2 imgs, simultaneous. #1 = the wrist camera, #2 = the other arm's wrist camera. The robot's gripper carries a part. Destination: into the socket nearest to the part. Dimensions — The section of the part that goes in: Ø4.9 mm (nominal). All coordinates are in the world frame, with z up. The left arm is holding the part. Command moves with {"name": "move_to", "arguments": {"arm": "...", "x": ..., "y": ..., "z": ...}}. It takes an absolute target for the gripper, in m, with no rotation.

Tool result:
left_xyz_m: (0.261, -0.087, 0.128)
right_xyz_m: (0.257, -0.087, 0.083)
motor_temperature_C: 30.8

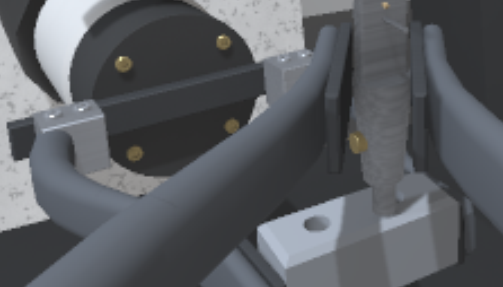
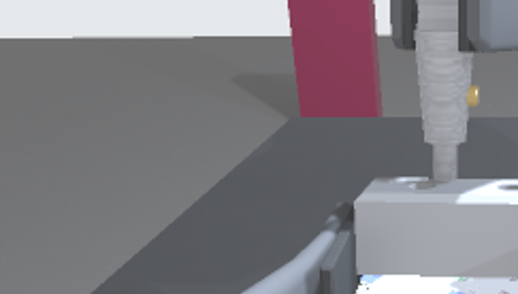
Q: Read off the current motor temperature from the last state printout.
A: 30.8 C
